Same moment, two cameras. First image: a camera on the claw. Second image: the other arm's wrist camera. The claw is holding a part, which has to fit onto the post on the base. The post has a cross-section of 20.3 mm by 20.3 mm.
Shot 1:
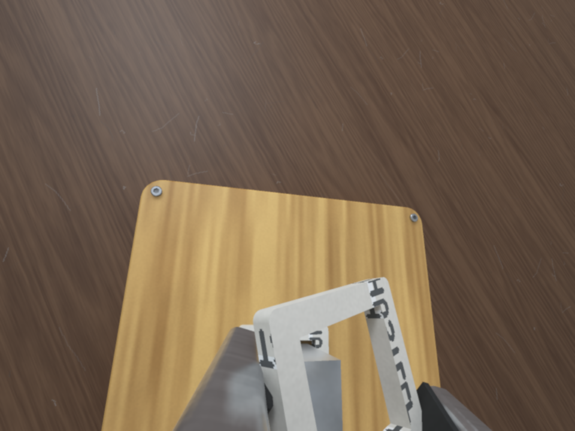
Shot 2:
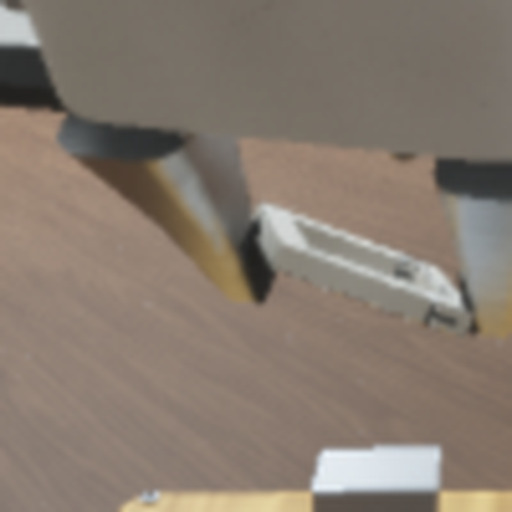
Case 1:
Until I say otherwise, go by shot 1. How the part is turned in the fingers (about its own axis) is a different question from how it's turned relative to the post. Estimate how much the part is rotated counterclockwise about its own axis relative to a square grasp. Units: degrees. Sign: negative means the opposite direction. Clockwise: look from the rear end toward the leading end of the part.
30
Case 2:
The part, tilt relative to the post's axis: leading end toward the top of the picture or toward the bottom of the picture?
Down
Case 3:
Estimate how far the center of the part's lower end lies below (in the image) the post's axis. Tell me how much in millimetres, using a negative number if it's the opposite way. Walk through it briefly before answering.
Leading end at [341, 384], post at [308, 401]
Gap along the axis ≈ 29.5 mm
Pushed straight on, it lands at [295, 354]
Its miss has a component of 48.4 px toward the top of the picture
Scale that way ≈ 3.96 px/mm
Offset = 48.4 / 3.96 = 12.2 mm
Final answer: -12.2
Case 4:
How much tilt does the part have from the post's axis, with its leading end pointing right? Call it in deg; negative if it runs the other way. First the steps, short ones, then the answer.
Leading end at [341, 384]
10 mm back along its center line: [388, 394]
If it were straight, that would be at [369, 403]
The difference has a component of 22.5 px right
At about 5.52 px/mm, that's 22.5 / 5.52 = 4.1 mm
Its rear end leans asin(4.1 / 10) = 24° that way, so its leading end points left
Final answer: -24
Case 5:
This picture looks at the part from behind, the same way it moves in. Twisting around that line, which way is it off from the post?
Counterclockwise.
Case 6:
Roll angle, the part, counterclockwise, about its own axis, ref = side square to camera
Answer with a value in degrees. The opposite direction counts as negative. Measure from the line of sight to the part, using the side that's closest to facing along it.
27
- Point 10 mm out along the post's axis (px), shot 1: [321, 415]
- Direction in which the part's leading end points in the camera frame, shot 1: [-0.64, 0.27, 0.72]
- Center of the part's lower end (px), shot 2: [353, 280]
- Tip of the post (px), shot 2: [377, 468]
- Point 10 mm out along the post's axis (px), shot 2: [375, 411]
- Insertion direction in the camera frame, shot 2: [0.04, 0.98, 0.20]
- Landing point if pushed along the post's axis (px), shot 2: [360, 445]
